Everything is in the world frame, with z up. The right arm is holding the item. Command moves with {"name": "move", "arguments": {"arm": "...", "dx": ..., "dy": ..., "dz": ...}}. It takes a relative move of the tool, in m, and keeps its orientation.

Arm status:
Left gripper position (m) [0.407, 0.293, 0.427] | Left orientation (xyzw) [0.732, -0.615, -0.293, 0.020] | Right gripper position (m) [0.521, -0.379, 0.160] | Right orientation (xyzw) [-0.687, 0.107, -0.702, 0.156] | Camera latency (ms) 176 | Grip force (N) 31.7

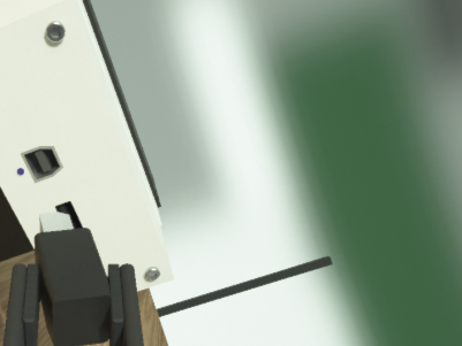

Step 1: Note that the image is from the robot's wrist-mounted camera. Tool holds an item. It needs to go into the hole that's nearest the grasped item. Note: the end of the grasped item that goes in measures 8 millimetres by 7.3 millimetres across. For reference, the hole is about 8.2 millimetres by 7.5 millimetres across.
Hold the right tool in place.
{"name": "move", "arguments": {"arm": "right", "dx": 0.000, "dy": 0.000, "dz": 0.000}}
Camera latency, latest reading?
176 ms
